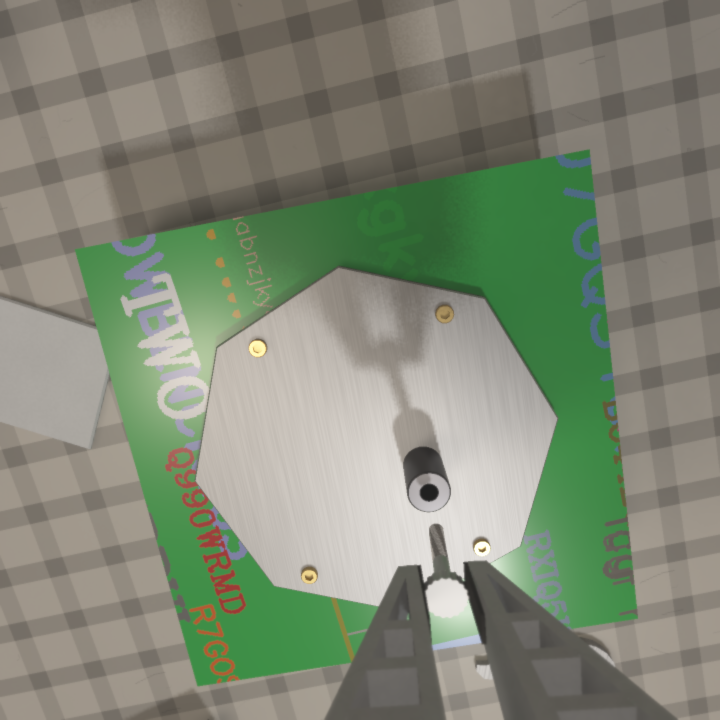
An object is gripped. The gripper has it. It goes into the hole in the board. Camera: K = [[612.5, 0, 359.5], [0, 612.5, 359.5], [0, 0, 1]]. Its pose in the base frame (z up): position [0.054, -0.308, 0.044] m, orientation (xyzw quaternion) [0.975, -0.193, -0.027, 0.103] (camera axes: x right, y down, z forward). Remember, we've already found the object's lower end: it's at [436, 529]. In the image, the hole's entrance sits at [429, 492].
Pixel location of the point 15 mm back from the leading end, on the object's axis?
[442, 570]
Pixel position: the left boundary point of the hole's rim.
[419, 494]
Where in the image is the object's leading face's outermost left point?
[428, 531]
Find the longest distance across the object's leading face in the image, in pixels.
15
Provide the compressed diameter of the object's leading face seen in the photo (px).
14
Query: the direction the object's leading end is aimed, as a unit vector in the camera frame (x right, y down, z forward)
[0.05, -0.21, 0.98]
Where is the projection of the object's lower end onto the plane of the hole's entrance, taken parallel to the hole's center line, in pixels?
[430, 507]
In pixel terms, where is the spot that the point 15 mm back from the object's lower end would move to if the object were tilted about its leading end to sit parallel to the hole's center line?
[445, 571]
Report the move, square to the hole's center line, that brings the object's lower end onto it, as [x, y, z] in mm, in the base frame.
[0.8, 3.3, 0.0]
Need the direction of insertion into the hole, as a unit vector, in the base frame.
[0.00, 0.00, -1.00]
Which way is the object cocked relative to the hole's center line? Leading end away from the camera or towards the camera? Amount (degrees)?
1 degree away
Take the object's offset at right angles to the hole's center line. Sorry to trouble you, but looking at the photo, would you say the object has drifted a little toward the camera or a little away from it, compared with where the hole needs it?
away
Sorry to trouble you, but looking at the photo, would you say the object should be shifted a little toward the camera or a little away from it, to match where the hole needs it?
toward
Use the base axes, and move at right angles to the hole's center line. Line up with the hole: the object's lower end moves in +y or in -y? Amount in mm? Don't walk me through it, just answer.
3.3 mm +y
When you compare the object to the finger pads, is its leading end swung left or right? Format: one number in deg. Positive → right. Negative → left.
2
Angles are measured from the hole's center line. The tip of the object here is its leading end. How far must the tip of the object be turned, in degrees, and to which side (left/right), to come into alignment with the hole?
2 degrees, left
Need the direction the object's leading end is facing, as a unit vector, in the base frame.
[0.03, -0.02, -1.00]
